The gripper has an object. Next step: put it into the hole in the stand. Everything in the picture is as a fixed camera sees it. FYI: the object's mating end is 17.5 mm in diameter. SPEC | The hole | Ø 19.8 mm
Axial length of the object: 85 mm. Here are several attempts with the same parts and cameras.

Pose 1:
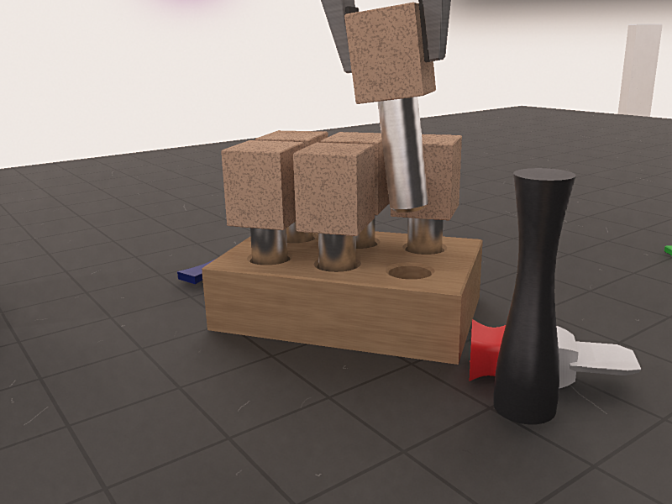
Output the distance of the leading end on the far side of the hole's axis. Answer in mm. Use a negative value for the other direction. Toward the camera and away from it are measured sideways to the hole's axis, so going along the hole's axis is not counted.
5.1

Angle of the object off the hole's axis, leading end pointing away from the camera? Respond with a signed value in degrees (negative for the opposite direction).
-2
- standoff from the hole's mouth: 27.8 mm

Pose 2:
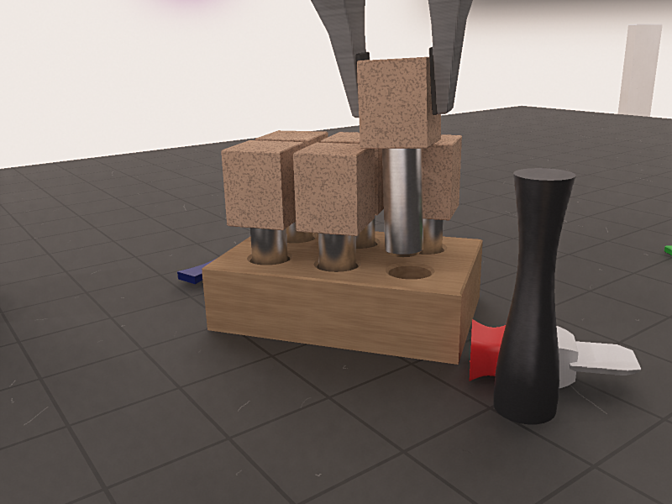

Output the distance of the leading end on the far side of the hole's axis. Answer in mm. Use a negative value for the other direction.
2.1

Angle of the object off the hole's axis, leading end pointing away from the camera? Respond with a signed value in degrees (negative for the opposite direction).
-2
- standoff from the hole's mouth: 7.7 mm

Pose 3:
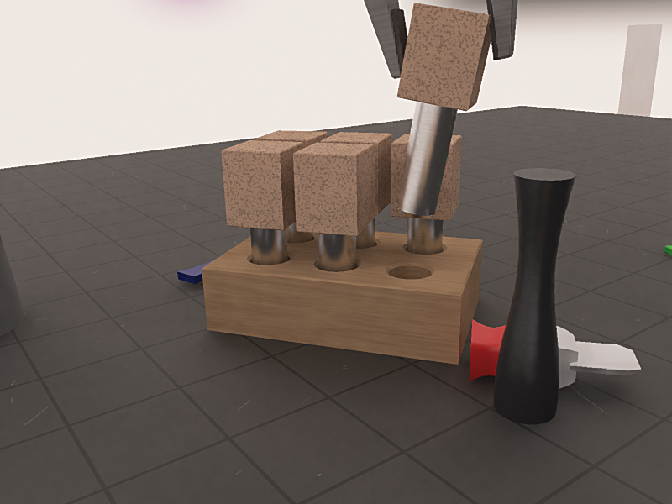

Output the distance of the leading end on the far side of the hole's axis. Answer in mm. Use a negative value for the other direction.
-0.5

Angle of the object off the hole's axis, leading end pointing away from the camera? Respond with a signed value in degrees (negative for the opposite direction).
2
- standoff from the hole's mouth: 27.4 mm

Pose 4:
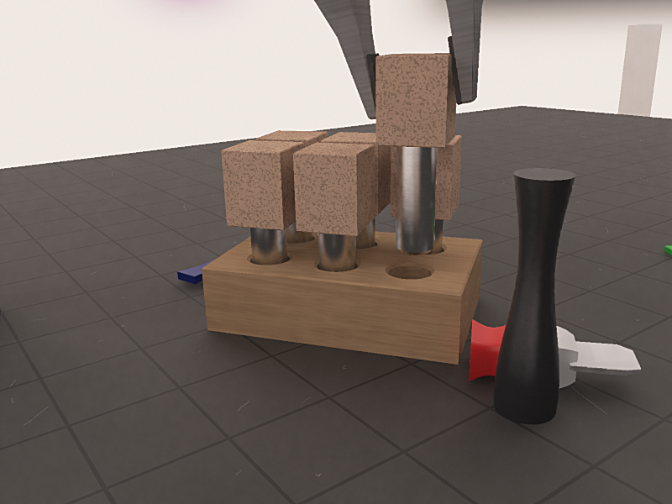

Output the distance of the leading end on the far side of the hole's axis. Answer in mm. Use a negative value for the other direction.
1.3

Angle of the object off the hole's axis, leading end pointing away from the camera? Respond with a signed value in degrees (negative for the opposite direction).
0
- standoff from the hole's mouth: 9.3 mm

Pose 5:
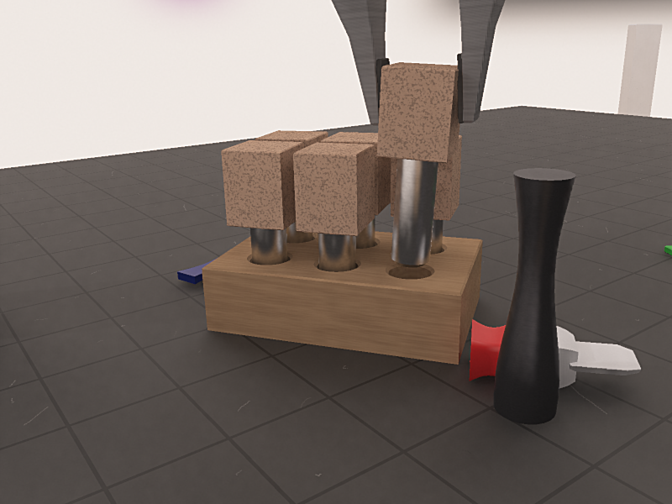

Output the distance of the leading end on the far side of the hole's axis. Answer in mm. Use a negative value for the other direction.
-3.0

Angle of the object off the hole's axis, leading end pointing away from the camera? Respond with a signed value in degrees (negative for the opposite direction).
1
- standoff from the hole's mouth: 5.2 mm

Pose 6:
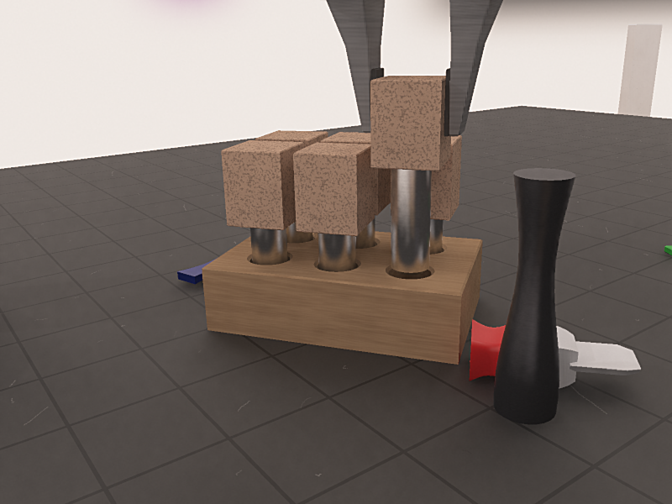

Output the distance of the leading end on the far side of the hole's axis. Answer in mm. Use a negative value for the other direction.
0.0

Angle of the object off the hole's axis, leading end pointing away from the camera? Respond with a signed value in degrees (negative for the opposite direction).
0
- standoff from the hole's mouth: 0.1 mm

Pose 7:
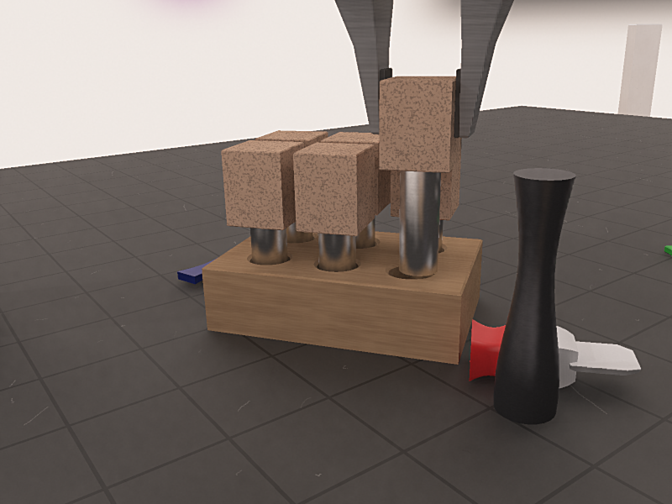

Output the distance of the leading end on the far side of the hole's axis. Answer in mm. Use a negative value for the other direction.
-4.0

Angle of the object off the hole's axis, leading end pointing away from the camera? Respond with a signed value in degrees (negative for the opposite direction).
0
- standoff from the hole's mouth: 0.2 mm

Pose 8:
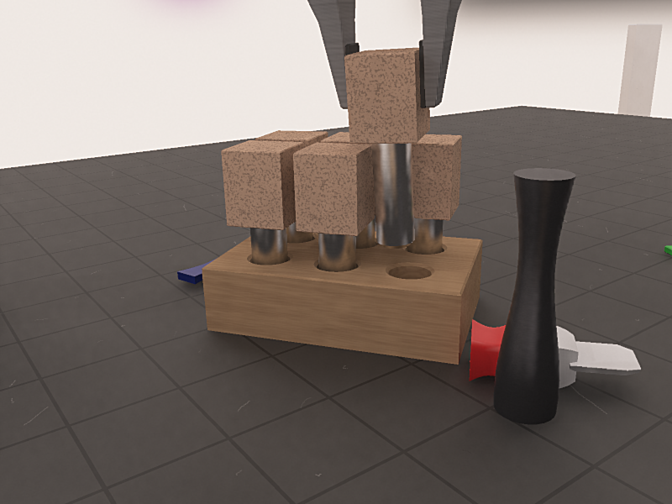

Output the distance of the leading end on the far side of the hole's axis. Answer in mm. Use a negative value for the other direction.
5.8

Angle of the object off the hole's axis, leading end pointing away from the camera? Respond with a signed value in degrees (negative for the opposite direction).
2
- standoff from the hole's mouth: 11.0 mm
